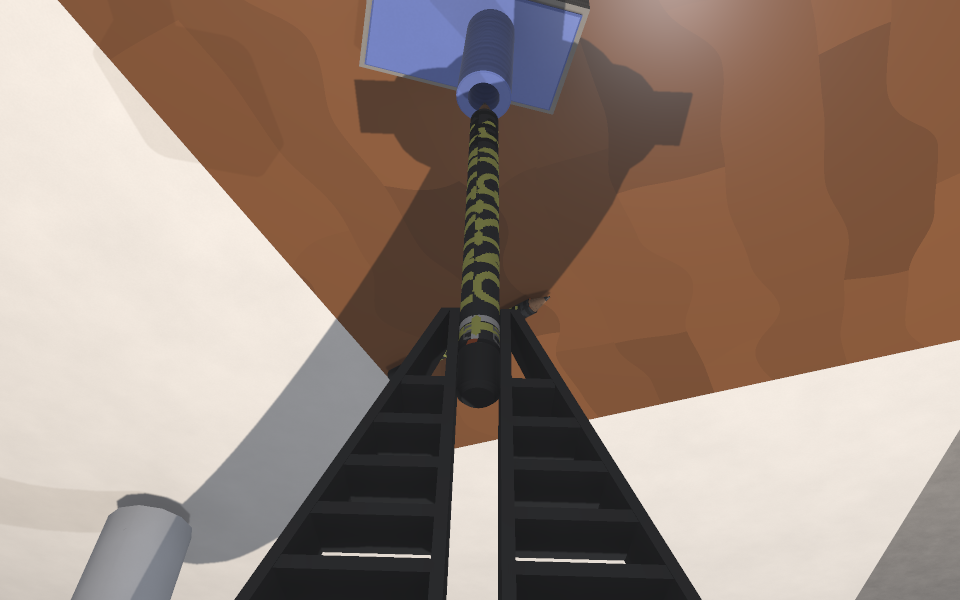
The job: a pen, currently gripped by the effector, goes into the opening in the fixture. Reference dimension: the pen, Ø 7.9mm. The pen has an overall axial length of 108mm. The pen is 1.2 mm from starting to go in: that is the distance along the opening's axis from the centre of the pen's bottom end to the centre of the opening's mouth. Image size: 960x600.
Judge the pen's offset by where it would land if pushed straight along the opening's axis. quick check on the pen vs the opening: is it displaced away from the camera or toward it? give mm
away from the camera, 1.3 mm
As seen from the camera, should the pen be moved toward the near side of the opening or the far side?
near
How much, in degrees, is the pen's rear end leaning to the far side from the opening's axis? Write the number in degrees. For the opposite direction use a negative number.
-1
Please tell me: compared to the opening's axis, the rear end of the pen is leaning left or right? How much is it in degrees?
2° right
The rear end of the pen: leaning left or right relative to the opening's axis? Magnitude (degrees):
2° right
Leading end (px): [484, 103]
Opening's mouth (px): [483, 97]
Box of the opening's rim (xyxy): [467, 82, 499, 111]
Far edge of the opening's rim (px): [482, 111]
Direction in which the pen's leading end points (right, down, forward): [0.02, -0.70, 0.72]
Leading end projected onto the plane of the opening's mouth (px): [484, 101]
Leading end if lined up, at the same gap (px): [483, 99]
